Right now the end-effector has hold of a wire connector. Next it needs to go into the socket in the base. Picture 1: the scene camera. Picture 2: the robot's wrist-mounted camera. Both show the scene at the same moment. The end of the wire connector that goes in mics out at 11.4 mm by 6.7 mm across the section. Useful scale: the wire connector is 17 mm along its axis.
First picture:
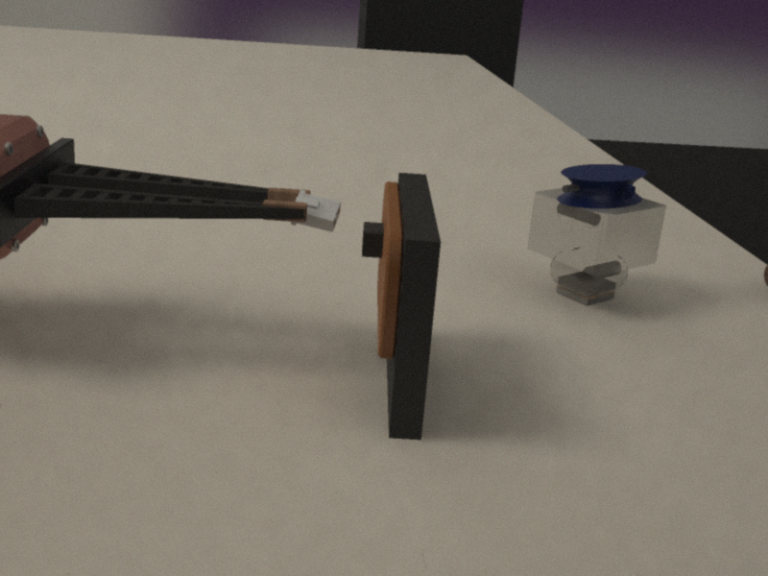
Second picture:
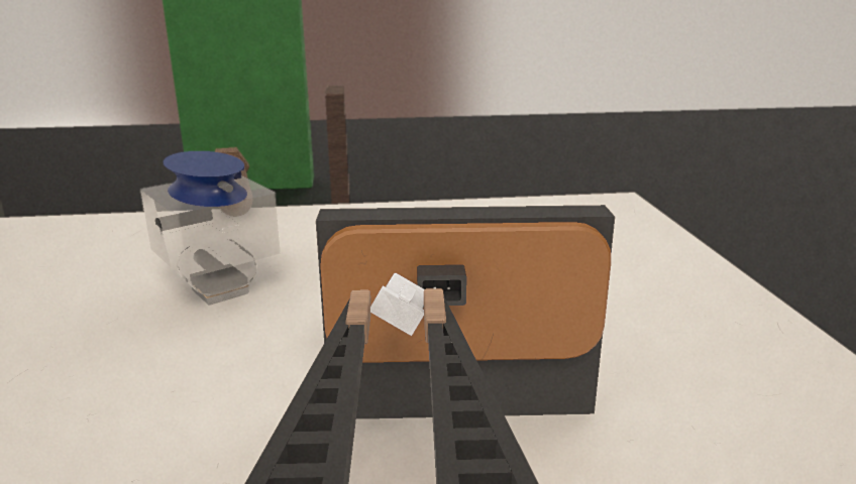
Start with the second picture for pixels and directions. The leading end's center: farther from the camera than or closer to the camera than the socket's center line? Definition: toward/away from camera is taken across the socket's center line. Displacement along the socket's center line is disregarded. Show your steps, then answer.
The second picture: leading end at (406, 291), socket at (442, 290)
The first picture: leading end at (337, 217), socket at (362, 238)
Let g be the gap along the axis, d the offset away from the second picture's camera, and s the offset to the right in the second picture
s ≈ -10.3 mm
In the second picture it looks -0.7 mm out along the axis: 0.44 g + 0.9 d + 0.05 s = -0.7
In the first picture it looks 10.7 mm out along the axis: 1.0 g - 0.01 s = 10.7
Solving: g = 10.6 mm, d = -5.4 mm
So: Closer

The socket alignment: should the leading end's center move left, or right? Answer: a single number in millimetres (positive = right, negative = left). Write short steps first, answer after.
Leading end at (406, 291), socket at (442, 290)
Gap along the axis ≈ 10.6 mm
Pushed straight in, it lands at (406, 276)
Its miss has a component of 34.4 px left
Scale that way ≈ 3.34 px/mm
Offset = 34.4 / 3.34 = 10.3 mm
So: 10.3

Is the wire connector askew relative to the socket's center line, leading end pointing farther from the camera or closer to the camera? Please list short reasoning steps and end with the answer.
Leading end at (406, 291)
10 mm back along its center line: (400, 303)
If it were straight, that would be at (406, 308)
The difference has a component of 4.8 px closer to the camera
At about 3.33 px/mm, that's 4.8 / 3.33 = 1.4 mm
Its tail end leans asin(1.4 / 10) = 8° that way, so its leading end points farther from the camera
So: Farther

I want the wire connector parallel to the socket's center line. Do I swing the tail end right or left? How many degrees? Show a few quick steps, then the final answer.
Leading end at (406, 291)
10 mm back along its center line: (400, 303)
If it were straight, that would be at (406, 308)
The difference has a component of 5.4 px left
At about 3.73 px/mm, that's 5.4 / 3.73 = 1.4 mm
Its tail end leans asin(1.4 / 10) = 8° that way, so its leading end points right
So: Right, 8°

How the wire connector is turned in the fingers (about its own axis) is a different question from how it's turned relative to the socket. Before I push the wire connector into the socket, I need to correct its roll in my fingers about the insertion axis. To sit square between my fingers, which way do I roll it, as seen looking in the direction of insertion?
Counterclockwise

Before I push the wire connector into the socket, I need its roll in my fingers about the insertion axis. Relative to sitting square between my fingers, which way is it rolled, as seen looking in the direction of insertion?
Clockwise

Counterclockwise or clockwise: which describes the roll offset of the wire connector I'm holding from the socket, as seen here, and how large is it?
Clockwise, 29°.
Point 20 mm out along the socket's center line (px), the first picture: (311, 235)
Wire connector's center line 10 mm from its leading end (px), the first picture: (312, 211)
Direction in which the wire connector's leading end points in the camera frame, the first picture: [0.97, 0.24, -0.06]
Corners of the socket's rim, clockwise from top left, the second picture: (422, 280), (461, 279), (461, 300), (422, 301)
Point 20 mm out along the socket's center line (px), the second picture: (445, 322)
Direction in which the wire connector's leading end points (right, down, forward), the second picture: [0.12, -0.23, 0.96]
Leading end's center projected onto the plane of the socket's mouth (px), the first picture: (363, 219)

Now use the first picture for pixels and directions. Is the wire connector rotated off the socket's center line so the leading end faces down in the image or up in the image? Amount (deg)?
Down, 10°

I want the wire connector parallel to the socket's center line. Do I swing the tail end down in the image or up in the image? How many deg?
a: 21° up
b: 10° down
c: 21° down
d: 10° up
b

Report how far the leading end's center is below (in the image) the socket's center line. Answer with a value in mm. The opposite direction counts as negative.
-7.8
